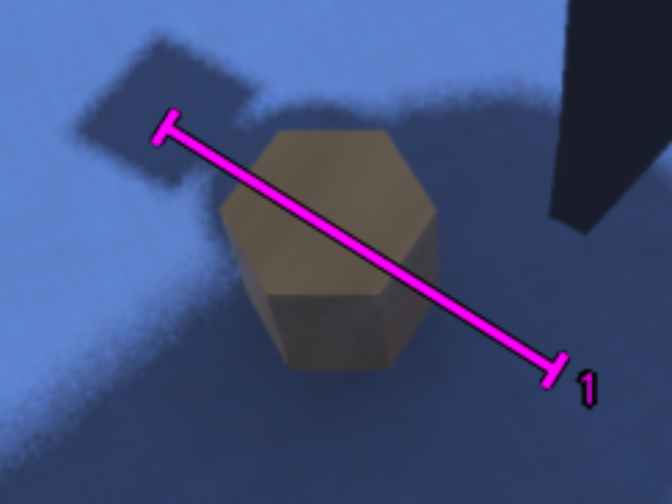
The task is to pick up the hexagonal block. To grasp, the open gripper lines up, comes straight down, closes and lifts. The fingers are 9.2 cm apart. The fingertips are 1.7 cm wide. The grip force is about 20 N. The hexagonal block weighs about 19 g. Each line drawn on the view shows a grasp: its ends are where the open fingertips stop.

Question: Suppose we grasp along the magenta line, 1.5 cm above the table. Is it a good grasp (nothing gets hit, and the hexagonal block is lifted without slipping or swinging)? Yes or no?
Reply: Yes
